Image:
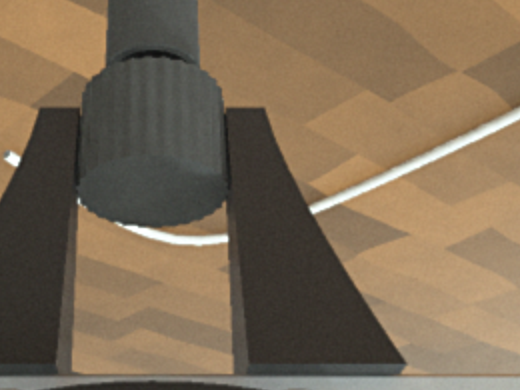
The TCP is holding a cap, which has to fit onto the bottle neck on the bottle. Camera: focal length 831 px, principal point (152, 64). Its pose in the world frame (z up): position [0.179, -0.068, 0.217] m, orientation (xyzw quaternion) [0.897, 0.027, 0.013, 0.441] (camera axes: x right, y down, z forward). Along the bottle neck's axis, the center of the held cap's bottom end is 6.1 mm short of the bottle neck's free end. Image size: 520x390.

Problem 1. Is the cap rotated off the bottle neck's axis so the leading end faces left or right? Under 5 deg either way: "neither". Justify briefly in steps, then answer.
Leading end at (152, 100)
10 mm back along its center line: (152, 149)
If it were straight, that would be at (152, 149)
The difference has a component of 0.1 px right
At about 6.07 px/mm, that's 0.1 / 6.07 = 0.0 mm
Its rear end leans asin(0.0 / 10) = 0° that way
Answer: neither
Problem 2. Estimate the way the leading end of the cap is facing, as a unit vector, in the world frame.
[0.00, 0.00, -1.00]
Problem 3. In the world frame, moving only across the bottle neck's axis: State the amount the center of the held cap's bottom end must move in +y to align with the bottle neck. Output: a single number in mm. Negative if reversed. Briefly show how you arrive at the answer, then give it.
Move right ≈ 0.0 mm, along [1.00, 0.06, 0.00]
Move away from the camera ≈ 0.8 mm, along [0.06, -1.00, 0.00]
y: 0.0 × 0.06 + 0.8 × -1.0 = -0.8 mm
Answer: -0.8
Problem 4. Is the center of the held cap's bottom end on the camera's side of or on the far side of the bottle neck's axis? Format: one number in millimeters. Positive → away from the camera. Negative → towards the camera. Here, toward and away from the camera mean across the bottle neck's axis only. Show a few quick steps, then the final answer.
Leading end at (152, 100), bottle neck at (152, 74)
Gap along the axis ≈ 6.1 mm
Pushed straight on, it lands at (152, 71)
Its miss has a component of 2.7 px towards the camera
Scale that way ≈ 3.4 px/mm
Offset = 2.7 / 3.4 = 0.8 mm
Answer: -0.8
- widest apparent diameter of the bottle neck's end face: 96 px
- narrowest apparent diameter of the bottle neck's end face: 57 px
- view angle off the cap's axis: 55 deg
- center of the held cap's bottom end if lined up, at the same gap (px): (152, 102)
